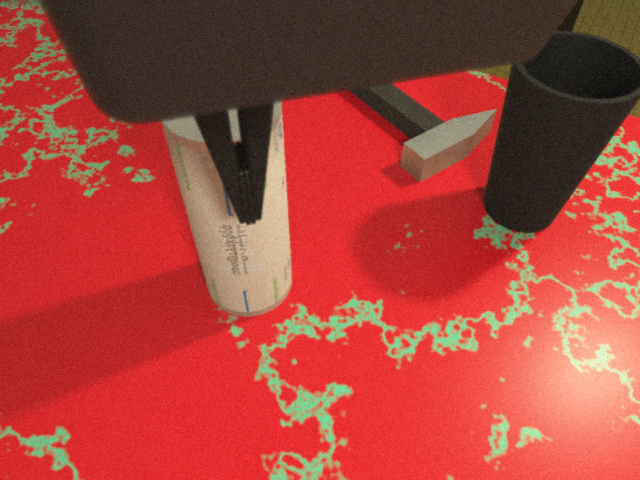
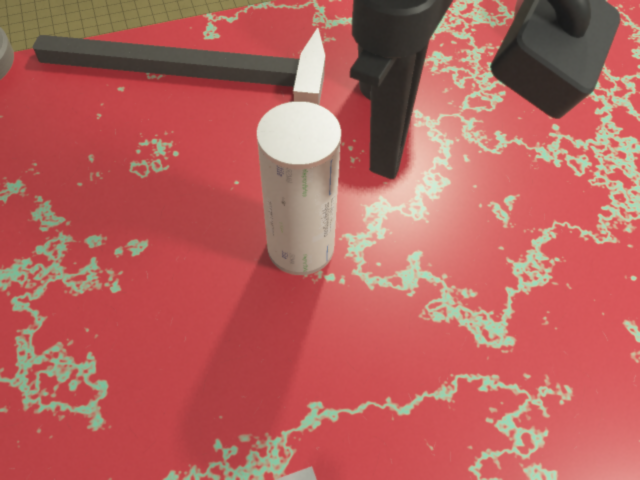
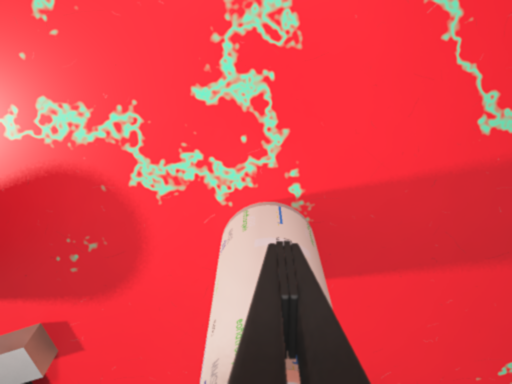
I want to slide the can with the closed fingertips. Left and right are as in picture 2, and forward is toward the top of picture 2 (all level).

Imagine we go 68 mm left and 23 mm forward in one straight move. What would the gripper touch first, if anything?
The can
